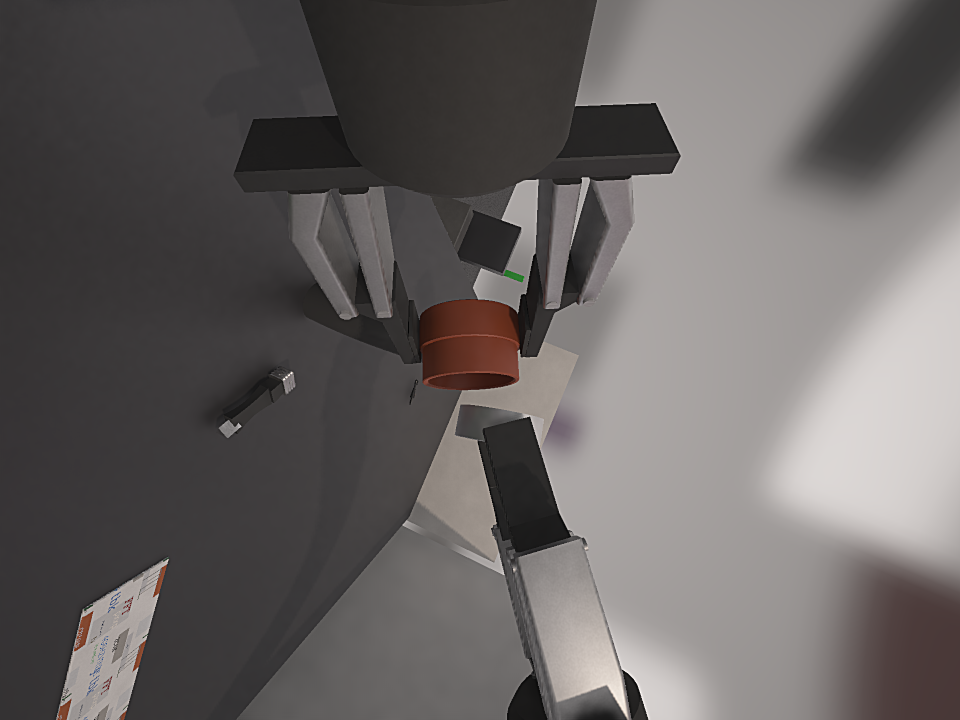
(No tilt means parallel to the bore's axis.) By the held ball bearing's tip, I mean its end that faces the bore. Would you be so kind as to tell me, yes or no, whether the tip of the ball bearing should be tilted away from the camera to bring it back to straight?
Yes
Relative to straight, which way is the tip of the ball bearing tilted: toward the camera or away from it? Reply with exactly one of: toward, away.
toward
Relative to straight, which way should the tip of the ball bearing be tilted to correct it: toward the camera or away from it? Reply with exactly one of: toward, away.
away
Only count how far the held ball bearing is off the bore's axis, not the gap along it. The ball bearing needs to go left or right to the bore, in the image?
Left
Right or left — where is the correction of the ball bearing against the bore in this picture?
Left
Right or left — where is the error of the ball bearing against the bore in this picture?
Right
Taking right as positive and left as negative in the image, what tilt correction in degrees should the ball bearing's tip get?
-12°
